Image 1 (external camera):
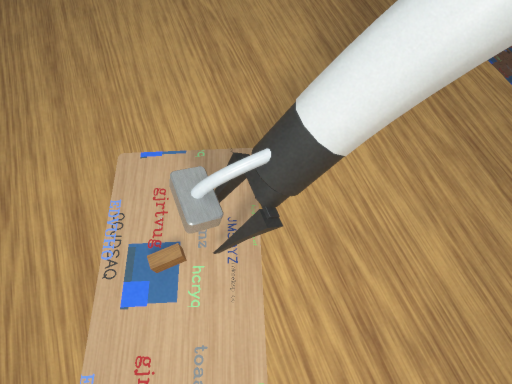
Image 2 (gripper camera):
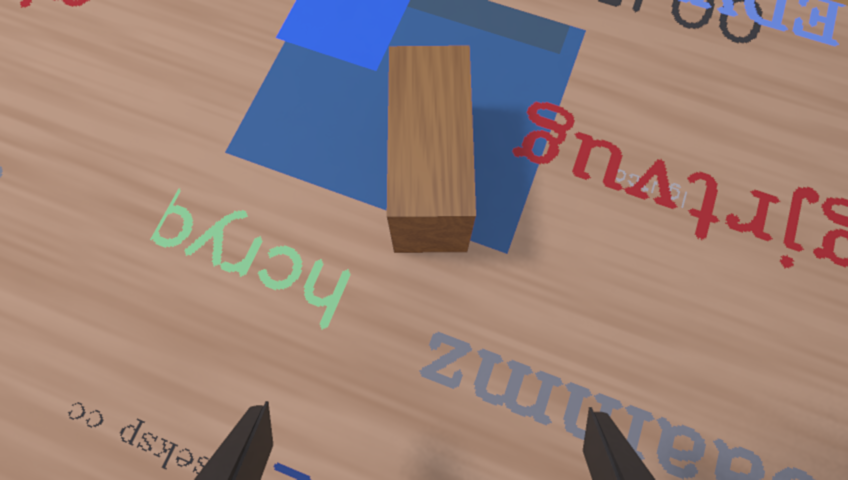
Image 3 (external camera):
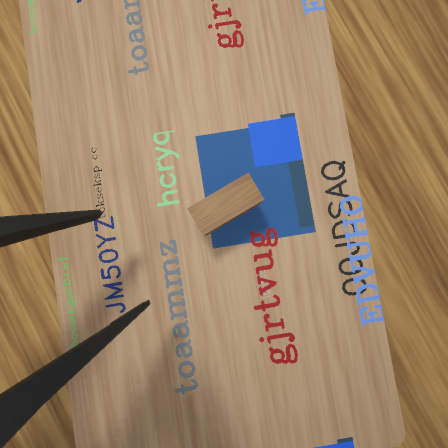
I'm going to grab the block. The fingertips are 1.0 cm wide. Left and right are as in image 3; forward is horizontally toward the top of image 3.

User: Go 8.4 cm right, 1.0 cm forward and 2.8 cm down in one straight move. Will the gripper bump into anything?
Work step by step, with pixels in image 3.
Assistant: Path of the gripper's tip: [122, 258] to [257, 240]
Height above the table: 4.7 cm to 1.8 cm
After 5.3 cm, a finger hits the block at [187, 208].
Answer: Yes.
